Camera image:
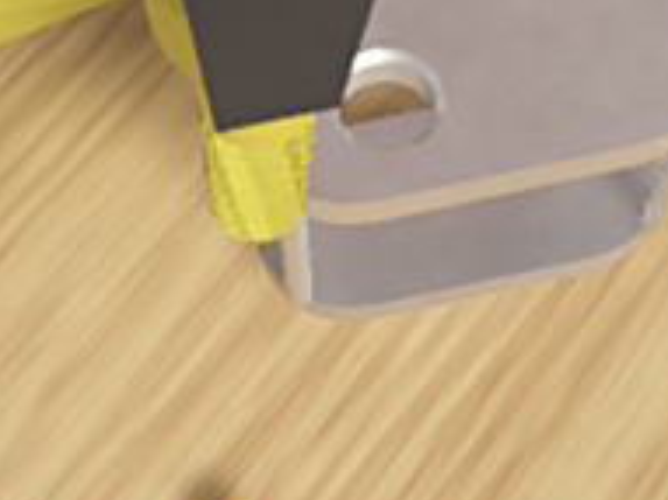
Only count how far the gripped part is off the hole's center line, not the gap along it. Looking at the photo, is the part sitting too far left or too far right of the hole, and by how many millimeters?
Too far left, 22 mm
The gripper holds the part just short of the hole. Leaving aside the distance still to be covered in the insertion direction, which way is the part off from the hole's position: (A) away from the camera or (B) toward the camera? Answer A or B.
B
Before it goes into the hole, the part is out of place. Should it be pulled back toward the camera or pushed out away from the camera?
Pushed out
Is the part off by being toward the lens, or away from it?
Toward the lens, 18 mm.
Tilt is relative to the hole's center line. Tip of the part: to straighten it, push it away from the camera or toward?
Toward
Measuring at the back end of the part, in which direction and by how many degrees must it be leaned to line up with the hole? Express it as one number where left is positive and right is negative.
+4°
